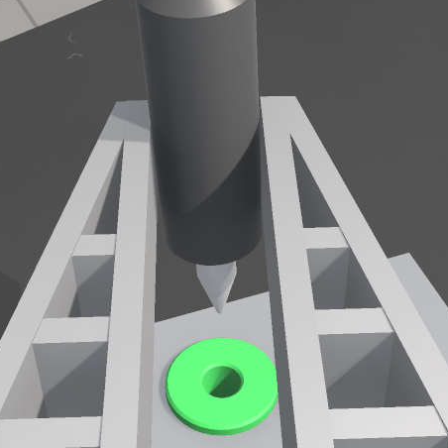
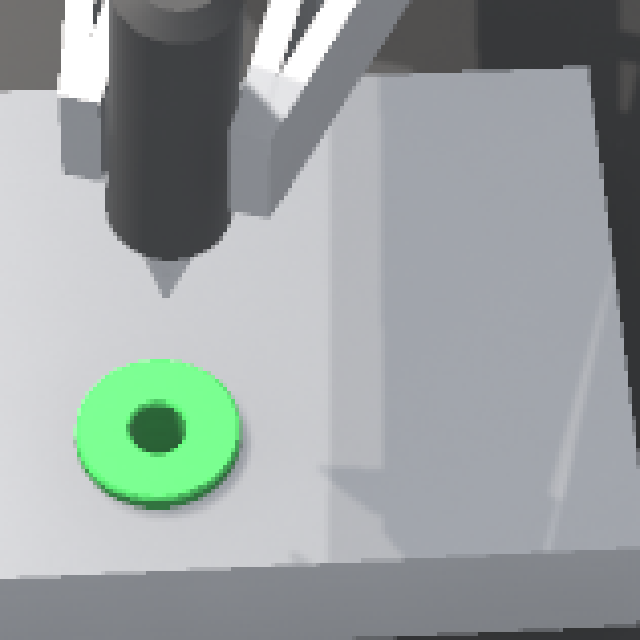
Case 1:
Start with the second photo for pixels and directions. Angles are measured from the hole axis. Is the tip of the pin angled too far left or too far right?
Too far left

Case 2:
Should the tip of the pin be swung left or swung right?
It should be swung right.

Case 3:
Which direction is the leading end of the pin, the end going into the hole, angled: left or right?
left

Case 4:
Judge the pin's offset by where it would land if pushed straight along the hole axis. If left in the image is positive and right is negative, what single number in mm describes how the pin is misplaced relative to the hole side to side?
-1 mm

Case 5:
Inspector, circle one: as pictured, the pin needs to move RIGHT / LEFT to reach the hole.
Left

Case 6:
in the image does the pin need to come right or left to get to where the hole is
left

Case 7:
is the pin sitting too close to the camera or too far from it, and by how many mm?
too far from the camera, 3 mm
